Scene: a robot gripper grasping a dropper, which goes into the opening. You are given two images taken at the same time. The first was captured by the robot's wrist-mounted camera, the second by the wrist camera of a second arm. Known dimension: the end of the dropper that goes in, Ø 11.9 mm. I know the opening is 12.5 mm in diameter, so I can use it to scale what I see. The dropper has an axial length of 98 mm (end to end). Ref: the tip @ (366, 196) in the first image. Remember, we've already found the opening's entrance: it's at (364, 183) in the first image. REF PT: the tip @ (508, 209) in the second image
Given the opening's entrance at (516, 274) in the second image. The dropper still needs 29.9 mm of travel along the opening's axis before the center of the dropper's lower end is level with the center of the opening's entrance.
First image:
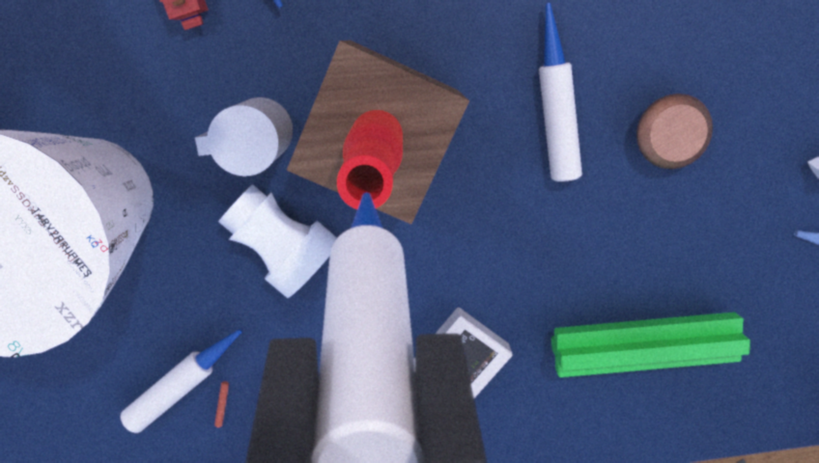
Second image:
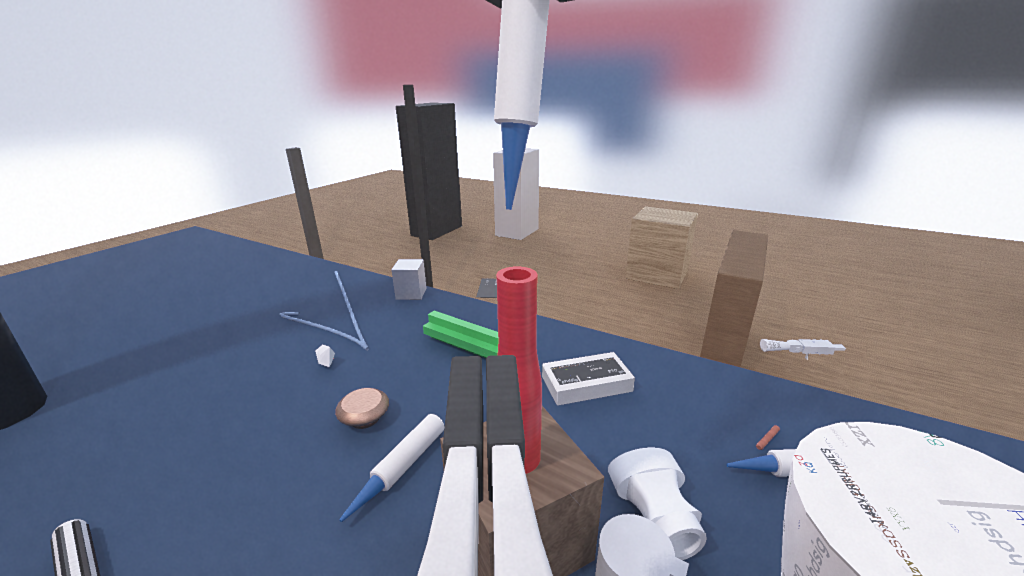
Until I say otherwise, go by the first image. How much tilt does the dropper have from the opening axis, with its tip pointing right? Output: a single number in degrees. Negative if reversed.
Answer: -3

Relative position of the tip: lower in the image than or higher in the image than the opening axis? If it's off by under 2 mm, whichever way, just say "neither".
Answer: Higher

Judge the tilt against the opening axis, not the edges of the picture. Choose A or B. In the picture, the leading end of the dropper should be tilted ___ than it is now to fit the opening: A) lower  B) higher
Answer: A

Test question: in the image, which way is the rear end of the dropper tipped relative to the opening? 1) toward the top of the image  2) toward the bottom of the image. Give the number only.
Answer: 2
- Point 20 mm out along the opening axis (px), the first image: (361, 197)
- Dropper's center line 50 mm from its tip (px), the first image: (367, 294)
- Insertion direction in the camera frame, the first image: [-0.01, -0.28, 0.96]
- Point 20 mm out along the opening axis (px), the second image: (516, 231)
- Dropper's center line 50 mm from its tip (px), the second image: (519, 79)
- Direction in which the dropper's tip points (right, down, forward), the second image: [-0.08, 0.97, 0.25]
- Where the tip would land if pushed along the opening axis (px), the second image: (509, 275)
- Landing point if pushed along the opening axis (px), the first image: (371, 175)

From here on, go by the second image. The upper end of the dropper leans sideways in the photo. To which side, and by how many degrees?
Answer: Right, 5°

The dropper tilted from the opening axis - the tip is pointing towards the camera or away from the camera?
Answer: Towards
